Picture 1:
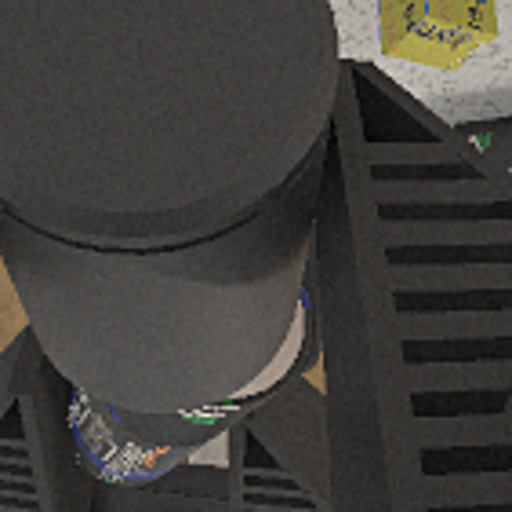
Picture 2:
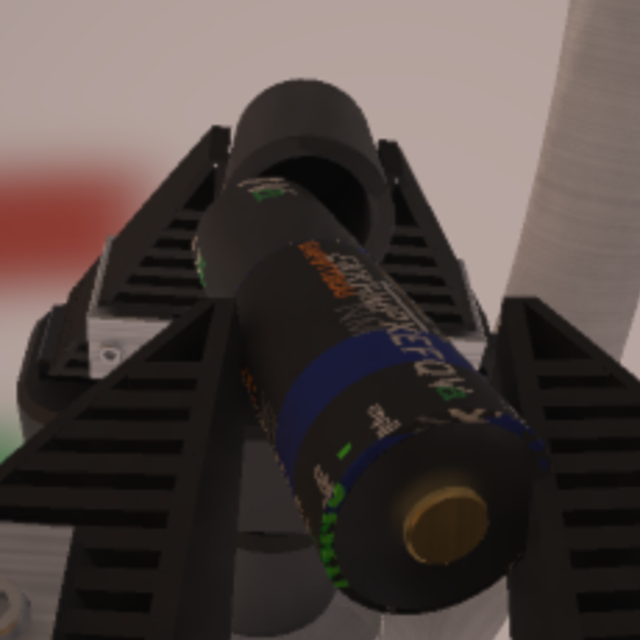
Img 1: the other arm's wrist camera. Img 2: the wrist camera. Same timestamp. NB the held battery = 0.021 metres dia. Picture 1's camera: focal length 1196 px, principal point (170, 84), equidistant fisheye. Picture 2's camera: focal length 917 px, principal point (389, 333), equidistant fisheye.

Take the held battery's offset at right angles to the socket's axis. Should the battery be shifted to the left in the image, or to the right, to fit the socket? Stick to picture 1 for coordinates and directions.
It should be shifted to the left.

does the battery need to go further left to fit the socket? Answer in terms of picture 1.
yes

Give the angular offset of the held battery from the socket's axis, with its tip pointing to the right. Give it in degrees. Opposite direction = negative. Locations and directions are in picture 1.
13

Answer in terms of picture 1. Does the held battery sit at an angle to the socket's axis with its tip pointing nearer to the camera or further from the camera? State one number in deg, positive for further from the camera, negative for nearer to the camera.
-4

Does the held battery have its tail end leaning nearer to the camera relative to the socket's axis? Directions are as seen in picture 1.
No

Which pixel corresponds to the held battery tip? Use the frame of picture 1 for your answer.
(224, 316)

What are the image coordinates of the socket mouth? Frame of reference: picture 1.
(161, 280)

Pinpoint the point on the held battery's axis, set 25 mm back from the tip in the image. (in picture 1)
(179, 365)

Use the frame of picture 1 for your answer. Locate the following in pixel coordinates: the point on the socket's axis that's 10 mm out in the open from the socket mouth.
(165, 312)

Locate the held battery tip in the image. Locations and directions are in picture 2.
(263, 245)

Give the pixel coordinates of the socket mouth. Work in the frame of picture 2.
(305, 221)

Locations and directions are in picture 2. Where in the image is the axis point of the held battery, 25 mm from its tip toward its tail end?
(305, 310)

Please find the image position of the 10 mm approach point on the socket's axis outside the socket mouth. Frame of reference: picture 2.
(307, 244)

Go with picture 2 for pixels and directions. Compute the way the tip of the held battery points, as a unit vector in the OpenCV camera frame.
[-0.33, -0.41, 0.85]

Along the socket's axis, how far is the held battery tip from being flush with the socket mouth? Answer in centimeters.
1.23 cm

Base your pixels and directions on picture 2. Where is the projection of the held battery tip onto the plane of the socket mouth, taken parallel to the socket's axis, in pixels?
(265, 217)

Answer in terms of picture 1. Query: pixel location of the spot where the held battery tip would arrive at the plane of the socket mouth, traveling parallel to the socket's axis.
(225, 278)

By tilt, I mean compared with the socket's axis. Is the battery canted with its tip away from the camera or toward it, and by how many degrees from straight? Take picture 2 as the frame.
Tip away from the camera, 2°

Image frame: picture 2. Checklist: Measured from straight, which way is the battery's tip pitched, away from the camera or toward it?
The tip is pitched 2° away from the camera.

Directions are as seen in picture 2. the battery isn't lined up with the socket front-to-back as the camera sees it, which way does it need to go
back, away from the camera

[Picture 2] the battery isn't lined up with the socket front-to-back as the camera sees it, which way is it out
forward, toward the camera
